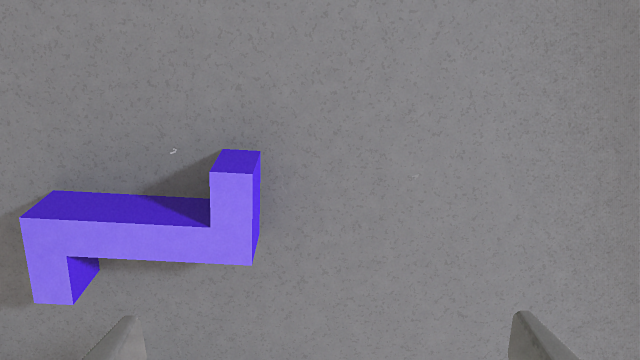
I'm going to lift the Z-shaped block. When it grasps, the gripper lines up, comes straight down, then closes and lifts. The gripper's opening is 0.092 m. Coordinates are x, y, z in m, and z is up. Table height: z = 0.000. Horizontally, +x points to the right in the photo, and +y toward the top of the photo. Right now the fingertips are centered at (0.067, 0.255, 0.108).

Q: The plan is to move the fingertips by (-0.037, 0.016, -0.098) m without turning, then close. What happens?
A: It's held firmly, and lifts cleanly.

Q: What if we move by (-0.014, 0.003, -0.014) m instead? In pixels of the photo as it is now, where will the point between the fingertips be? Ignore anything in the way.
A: (275, 292)
